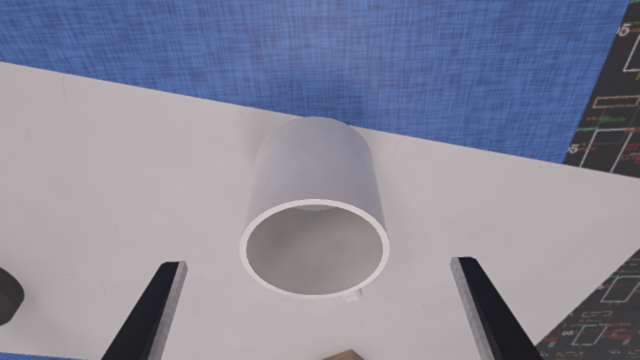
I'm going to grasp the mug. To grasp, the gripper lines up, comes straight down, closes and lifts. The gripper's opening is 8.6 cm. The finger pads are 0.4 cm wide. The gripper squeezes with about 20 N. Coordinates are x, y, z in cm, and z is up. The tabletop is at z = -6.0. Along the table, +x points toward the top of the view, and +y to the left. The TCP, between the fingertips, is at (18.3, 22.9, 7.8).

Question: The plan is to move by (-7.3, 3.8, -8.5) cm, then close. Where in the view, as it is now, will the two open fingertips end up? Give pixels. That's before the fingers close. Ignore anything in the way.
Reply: (183, 231) and (325, 229)

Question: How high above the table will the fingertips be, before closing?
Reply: 5.2 cm

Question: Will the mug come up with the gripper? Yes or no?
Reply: Yes

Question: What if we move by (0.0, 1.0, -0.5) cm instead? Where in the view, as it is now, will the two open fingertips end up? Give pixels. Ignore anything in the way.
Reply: (159, 254) and (416, 249)

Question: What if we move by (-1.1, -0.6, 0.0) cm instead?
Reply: (211, 285) and (460, 281)

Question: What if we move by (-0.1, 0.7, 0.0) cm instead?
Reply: (167, 266) and (429, 262)
